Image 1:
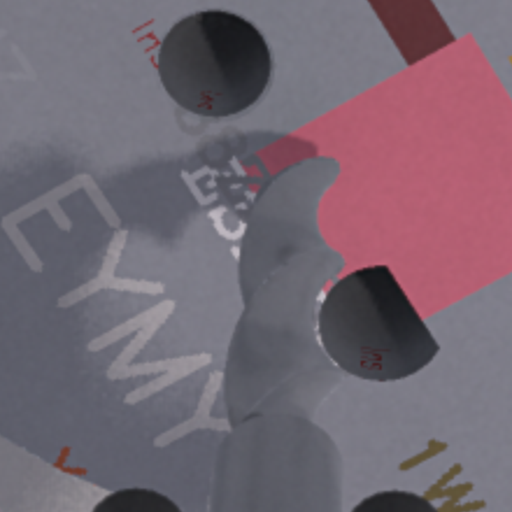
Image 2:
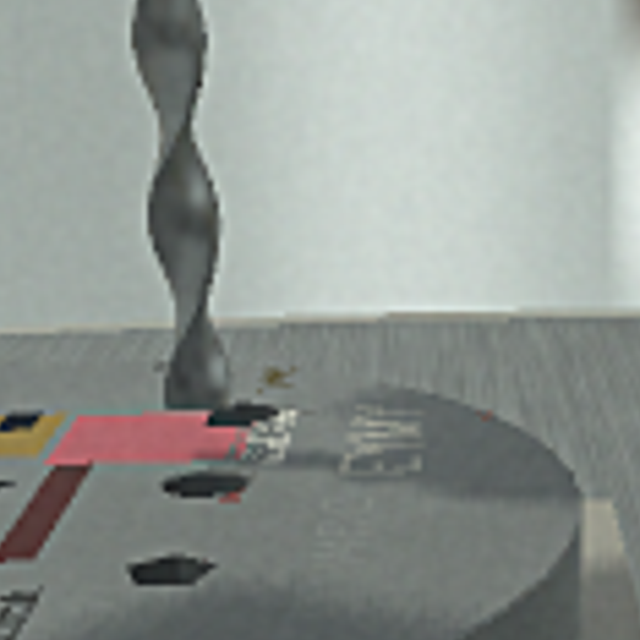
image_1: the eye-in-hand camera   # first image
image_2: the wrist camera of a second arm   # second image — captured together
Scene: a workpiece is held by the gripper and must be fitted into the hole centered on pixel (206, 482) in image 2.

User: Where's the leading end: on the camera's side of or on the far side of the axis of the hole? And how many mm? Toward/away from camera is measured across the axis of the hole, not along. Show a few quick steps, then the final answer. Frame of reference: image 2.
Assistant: Image 2: leading end at x=200, y=405, hole at x=206, y=482
Image 1: leading end at x=297, y=185, hole at x=214, y=65
Let g be the gap along the axis, d the offset away from image 2's camera, and s the offset to the right in image 2
s ≈ -0.1 mm
In image 2 it looks 7.7 mm out along the axis: 0.96 g + 0.29 d = 7.7
In image 1 it looks 7.4 mm across the axis (right is positive): 0.75 d - 0.66 s = 7.4
Solving: g = 5.1 mm, d = 9.8 mm
=> far side, 9.8 mm

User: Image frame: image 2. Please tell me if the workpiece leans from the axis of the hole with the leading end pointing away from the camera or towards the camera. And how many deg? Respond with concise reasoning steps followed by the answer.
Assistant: If it were straight, the workpiece would be seen about 75° from end-on
It's seen about 73° from end-on
Its back end leans 75 - 73 = 2° towards the camera, so its leading end points away from the camera
=> away, 2°

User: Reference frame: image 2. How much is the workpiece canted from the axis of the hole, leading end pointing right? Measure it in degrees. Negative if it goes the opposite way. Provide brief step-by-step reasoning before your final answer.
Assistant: Leading end at x=200, y=405
30 mm back along its center line: x=174, y=108
If it were straight, that would be at x=184, y=106
The difference has a component of 9.8 px left
At about 10.42 px/mm, that's 9.8 / 10.42 = 0.9 mm
Its back end leans asin(0.9 / 30) = 2° that way, so its leading end points right
=> 2

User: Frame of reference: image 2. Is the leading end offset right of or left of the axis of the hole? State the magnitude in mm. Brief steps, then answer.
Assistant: Leading end at x=200, y=405, hole at x=206, y=482
Gap along the axis ≈ 5.1 mm
Pushed straight in, it lands at x=203, y=454
Its miss has a component of 1.4 px left
Scale that way ≈ 10.15 px/mm
Offset = 1.4 / 10.15 = 0.1 mm
=> left, 0.1 mm

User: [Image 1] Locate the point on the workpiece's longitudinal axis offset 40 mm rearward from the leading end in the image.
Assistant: x=280, y=431

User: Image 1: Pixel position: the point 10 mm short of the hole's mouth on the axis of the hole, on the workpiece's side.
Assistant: x=206, y=114

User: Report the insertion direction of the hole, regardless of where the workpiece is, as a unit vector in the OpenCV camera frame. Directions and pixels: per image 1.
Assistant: [0.00, -0.29, 0.96]

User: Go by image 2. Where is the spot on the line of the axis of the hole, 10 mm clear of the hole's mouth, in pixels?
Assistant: x=200, y=381

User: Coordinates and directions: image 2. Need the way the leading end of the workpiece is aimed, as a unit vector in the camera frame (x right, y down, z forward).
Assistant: [0.04, 0.91, 0.41]

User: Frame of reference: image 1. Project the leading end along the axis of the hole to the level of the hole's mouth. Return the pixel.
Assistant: x=298, y=158
